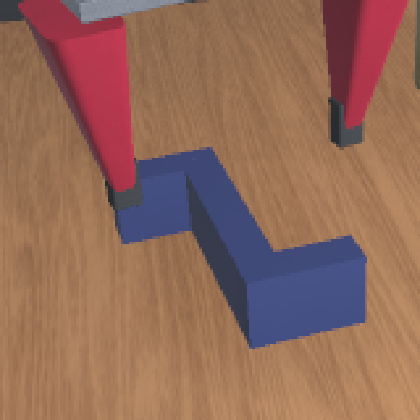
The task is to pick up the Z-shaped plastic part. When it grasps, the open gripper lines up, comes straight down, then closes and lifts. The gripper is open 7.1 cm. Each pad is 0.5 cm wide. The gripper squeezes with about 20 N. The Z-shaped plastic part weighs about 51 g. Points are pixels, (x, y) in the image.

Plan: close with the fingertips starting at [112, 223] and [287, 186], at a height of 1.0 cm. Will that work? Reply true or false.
true
